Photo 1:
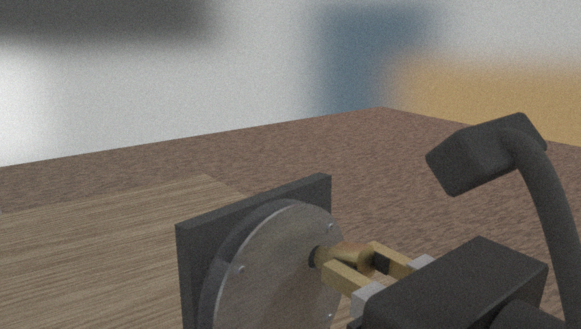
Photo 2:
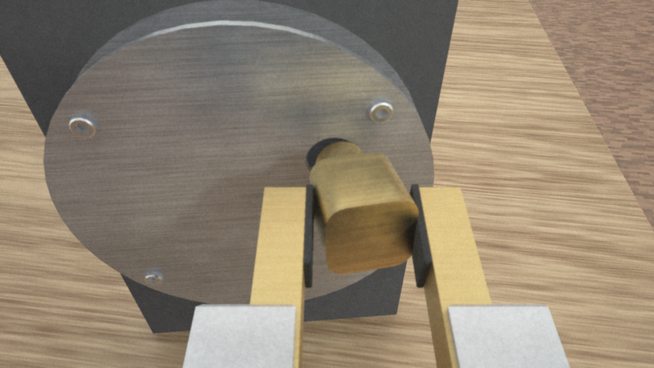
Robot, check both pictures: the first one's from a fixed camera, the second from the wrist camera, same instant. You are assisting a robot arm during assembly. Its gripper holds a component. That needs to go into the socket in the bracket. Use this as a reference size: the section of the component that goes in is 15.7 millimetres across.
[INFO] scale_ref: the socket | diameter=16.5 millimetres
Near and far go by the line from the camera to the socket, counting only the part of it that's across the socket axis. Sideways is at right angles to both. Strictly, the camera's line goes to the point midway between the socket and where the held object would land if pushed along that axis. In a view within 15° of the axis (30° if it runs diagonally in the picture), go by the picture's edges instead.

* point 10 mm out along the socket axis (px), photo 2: (335, 180)
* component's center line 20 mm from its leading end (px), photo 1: (344, 260)
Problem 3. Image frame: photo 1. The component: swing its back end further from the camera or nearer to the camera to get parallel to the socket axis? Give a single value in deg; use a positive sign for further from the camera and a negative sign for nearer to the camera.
-1.5
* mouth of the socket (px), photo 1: (316, 257)
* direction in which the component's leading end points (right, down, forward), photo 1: [-0.80, -0.03, 0.60]
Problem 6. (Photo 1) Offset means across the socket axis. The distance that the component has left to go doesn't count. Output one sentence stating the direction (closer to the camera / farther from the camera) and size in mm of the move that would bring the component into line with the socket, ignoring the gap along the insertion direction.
Move it 1.6 mm closer to the camera.
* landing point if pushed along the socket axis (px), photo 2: (338, 159)
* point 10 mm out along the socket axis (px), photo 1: (327, 261)
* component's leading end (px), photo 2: (339, 162)
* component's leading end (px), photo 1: (319, 256)
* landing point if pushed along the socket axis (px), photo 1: (318, 256)
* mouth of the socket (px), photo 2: (332, 159)
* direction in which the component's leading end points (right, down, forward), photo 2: [-0.20, -0.56, 0.80]
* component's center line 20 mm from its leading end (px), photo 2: (355, 199)
